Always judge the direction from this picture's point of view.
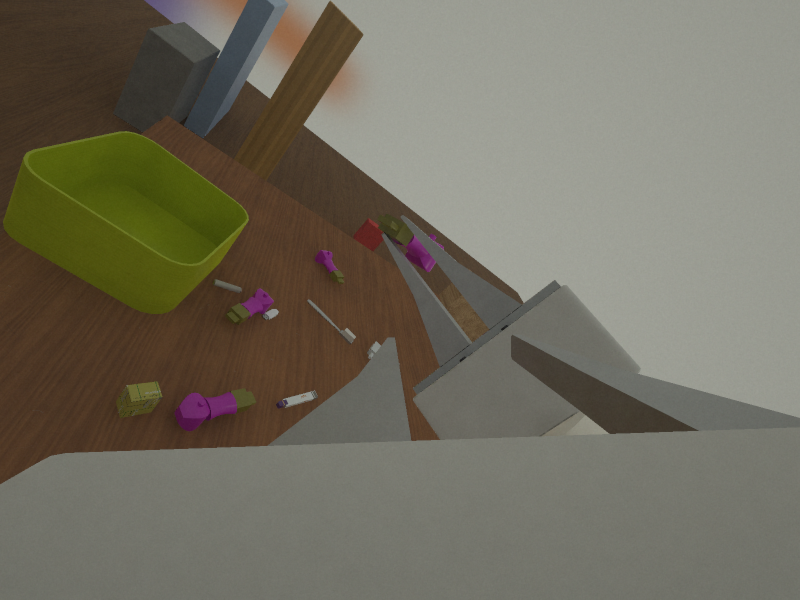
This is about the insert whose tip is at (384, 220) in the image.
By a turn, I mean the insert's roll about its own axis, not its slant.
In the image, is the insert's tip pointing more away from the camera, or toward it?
toward

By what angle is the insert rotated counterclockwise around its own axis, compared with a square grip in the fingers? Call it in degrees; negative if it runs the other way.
+19.9
